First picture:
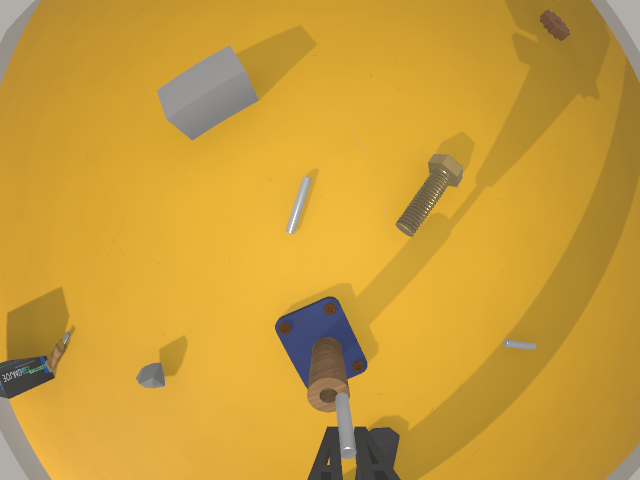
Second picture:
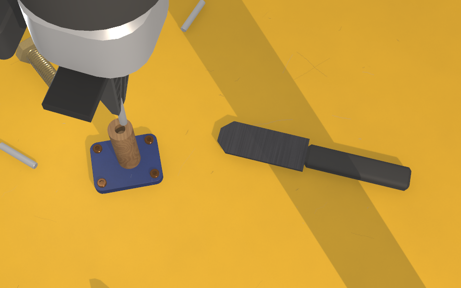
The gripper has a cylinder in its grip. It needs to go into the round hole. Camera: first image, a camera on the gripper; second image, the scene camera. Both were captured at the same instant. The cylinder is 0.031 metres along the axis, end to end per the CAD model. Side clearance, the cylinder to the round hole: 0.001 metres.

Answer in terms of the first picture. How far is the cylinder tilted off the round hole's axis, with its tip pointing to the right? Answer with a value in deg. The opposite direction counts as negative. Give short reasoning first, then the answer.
Tip at (341, 397)
30 mm back along its center line: (347, 450)
If it were straight, that would be at (347, 449)
The difference has a component of 0.4 px to the left
At about 3.6 px/mm, that's 0.4 / 3.6 = 0.1 mm
Its back end leans asin(0.1 / 30) = 0° that way
Answer: 0
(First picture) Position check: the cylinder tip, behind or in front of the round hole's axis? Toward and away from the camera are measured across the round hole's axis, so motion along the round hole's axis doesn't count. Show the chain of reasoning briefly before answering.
The first picture: tip at (341, 397), round hole at (328, 395)
The second picture: tip at (123, 122), round hole at (120, 129)
Let g be the gap along the axis, d the offset away from the first picture's camera, and s the offset to the right in the first picture
s ≈ 4.9 mm
In the first picture it looks 1.0 mm out along the axis: 0.52 g + 0.85 d - 0.04 s = 1.0
In the second picture it looks 3.4 mm out along the axis: 0.45 g - 0.42 d + 0.78 s = 3.4
Solving: g = 0.2 mm, d = 1.3 mm
Answer: behind
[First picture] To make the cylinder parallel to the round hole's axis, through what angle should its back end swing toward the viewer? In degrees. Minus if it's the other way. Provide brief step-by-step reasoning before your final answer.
Tip at (341, 397)
30 mm back along its center line: (347, 450)
If it were straight, that would be at (347, 449)
The difference has a component of 1.7 px away from the viewer
At about 2.38 px/mm, that's 1.7 / 2.38 = 0.7 mm
Its back end leans asin(0.7 / 30) = 1° that way, so its tip points toward the viewer
Answer: 1
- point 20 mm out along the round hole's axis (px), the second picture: (115, 114)
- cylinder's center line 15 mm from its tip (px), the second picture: (120, 111)
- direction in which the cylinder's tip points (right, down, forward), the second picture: [-0.04, 0.41, 0.91]
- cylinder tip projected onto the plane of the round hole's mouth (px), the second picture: (123, 122)
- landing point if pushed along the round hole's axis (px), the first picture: (341, 397)
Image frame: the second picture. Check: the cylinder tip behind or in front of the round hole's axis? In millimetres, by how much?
behind, 3.8 mm
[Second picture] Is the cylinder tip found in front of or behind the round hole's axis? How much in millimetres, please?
behind, 3.8 mm
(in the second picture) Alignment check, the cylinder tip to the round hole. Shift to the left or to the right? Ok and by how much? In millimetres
left, 3.4 mm
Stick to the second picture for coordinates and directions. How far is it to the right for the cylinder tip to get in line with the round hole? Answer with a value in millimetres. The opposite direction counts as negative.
-3.4
